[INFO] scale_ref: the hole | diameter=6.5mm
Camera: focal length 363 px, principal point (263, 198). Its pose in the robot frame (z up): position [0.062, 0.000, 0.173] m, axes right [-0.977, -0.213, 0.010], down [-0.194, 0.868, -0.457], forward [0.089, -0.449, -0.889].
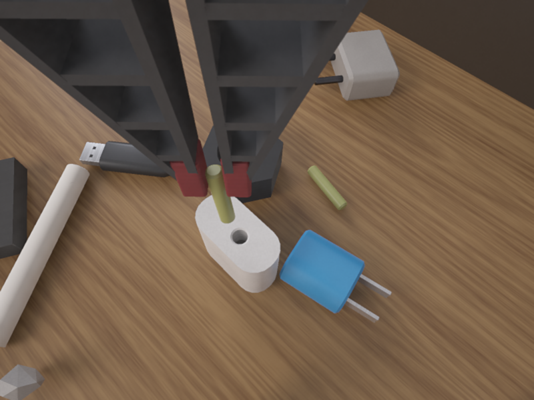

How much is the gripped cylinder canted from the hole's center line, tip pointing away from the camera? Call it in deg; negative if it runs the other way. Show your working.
Tip at (227, 218)
20 mm back along its center line: (218, 186)
If it were straight, that would be at (223, 193)
The difference has a component of 8.5 px away from the camera
At about 2.62 px/mm, that's 8.5 / 2.62 = 3.2 mm
Its top leans asin(3.2 / 20) = 9° that way, so its tip points toward the camera
Final answer: -9
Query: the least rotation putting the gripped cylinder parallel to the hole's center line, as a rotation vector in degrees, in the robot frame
[-7, -7, 0]
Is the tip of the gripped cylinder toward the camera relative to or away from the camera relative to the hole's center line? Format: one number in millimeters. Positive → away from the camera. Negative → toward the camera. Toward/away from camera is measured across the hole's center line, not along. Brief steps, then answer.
Tip at (227, 218), hole at (239, 236)
Gap along the axis ≈ 12.6 mm
Pushed straight in, it lands at (230, 230)
Its miss has a component of 7.3 px away from the camera
Scale that way ≈ 2.27 px/mm
Offset = 7.3 / 2.27 = 3.2 mm
Final answer: +3.2
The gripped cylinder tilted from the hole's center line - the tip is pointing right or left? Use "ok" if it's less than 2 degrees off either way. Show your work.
Tip at (227, 218)
20 mm back along its center line: (218, 186)
If it were straight, that would be at (223, 193)
The difference has a component of 3.7 px left
At about 3.02 px/mm, that's 3.7 / 3.02 = 1.2 mm
Its top leans asin(1.2 / 20) = 3° that way, so its tip points right
Final answer: right
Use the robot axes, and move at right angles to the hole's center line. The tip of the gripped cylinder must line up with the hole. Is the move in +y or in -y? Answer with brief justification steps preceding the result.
Move right ≈ 3.5 mm, along [-0.92, -0.39, 0.00]
Move away from the camera ≈ -3.2 mm, along [0.39, -0.92, 0.00]
y: 3.5 × -0.39 + -3.2 × -0.92 = 1.6 mm
Final answer: +y
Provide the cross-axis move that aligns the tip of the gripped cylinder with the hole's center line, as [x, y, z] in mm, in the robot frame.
[-4.5, 1.6, 0.0]
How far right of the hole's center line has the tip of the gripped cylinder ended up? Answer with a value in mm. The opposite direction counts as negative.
-3.5
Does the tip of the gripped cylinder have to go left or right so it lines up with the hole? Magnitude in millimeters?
right, 3.5 mm
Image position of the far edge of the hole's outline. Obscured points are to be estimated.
(238, 229)
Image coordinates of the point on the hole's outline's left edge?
(232, 237)
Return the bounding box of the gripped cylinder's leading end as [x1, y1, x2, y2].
[222, 213, 233, 223]
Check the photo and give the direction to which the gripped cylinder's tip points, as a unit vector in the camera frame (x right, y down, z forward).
[0.08, 0.58, 0.81]
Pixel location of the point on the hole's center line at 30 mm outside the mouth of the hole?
(235, 203)
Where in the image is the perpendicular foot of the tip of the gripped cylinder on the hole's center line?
(238, 224)
